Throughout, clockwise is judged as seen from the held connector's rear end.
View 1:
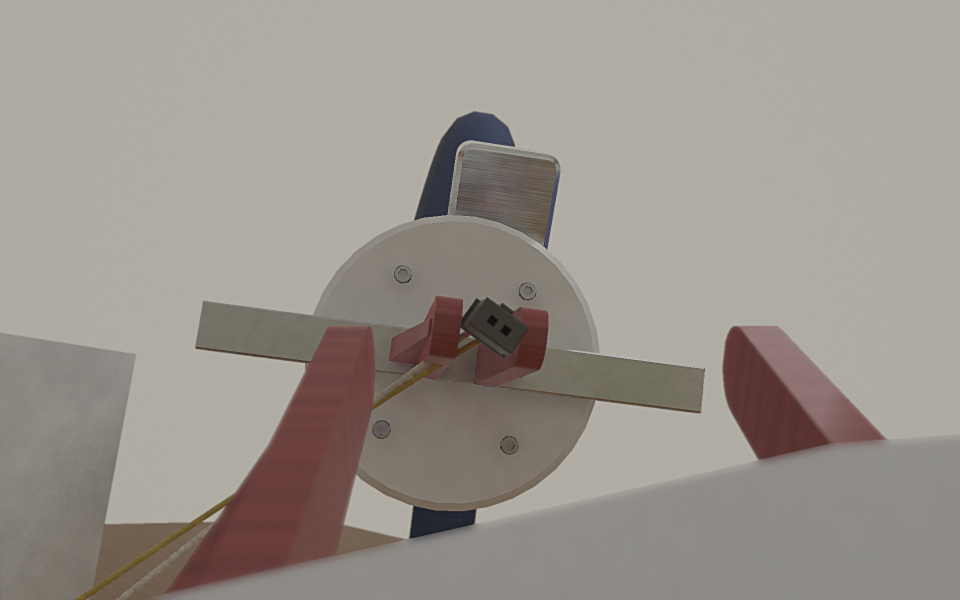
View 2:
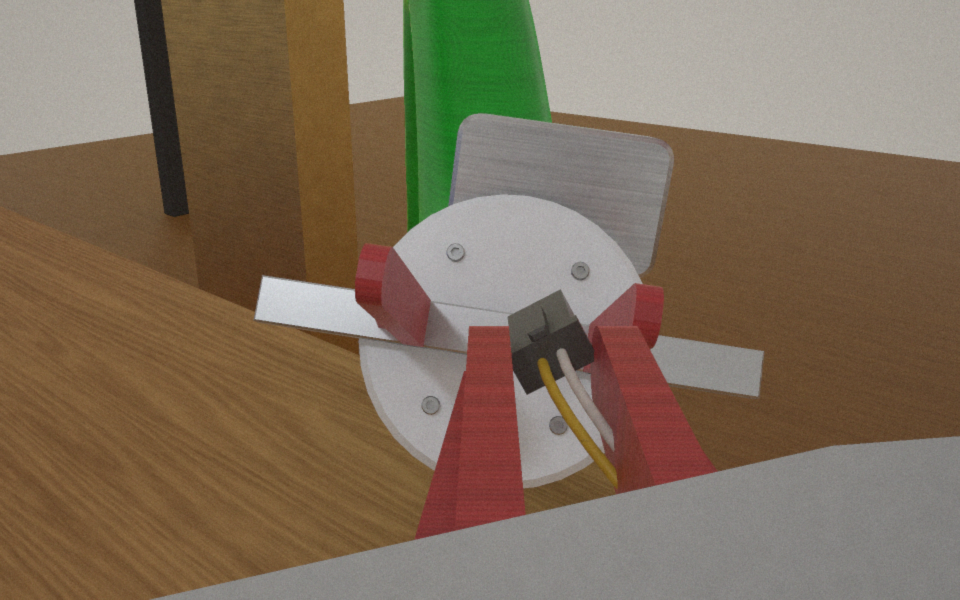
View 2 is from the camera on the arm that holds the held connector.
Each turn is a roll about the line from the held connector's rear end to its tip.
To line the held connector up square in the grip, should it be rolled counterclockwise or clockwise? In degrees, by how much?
28 deg clockwise

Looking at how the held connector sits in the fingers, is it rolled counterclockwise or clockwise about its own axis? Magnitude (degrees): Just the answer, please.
28 deg counterclockwise
